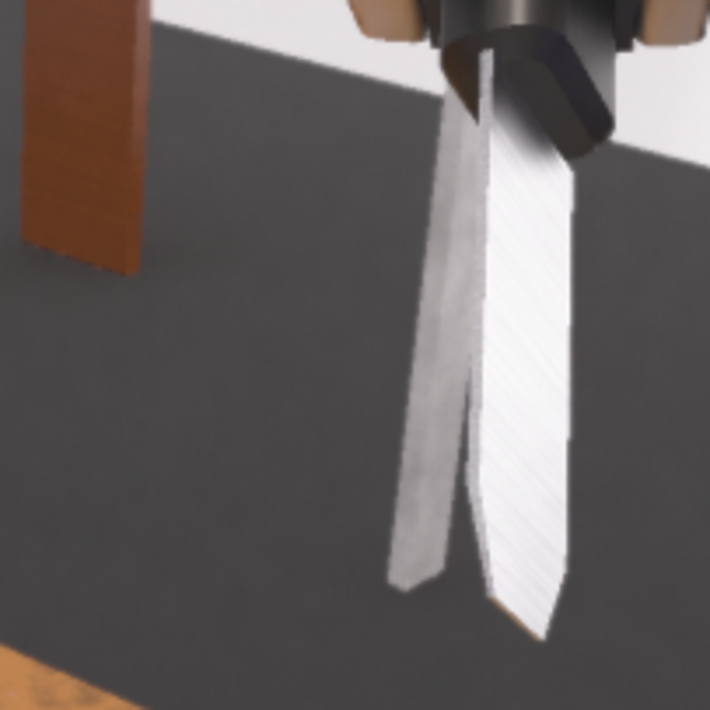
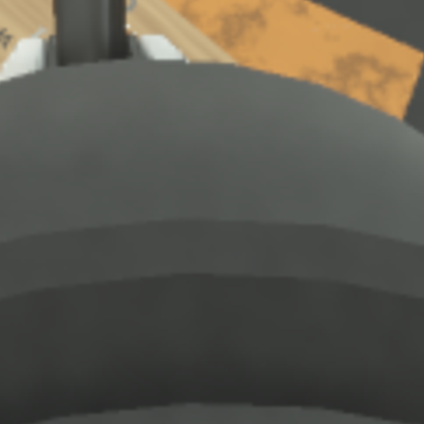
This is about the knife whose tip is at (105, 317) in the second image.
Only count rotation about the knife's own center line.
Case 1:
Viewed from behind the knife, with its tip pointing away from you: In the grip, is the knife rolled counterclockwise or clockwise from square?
Clockwise

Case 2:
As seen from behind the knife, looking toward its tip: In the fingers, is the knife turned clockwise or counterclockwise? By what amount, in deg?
Clockwise, 19°

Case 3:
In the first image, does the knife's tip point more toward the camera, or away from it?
Toward

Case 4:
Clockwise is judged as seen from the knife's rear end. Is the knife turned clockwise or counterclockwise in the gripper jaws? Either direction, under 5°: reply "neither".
Clockwise

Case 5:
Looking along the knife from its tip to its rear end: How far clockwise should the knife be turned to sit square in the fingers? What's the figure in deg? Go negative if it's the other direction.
19
